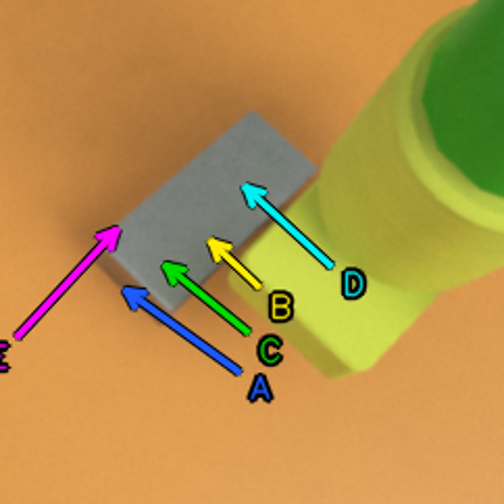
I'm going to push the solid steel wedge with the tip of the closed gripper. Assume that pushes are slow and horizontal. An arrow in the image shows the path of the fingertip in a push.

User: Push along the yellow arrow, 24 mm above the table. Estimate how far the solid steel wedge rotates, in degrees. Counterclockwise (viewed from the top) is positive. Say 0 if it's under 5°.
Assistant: 0
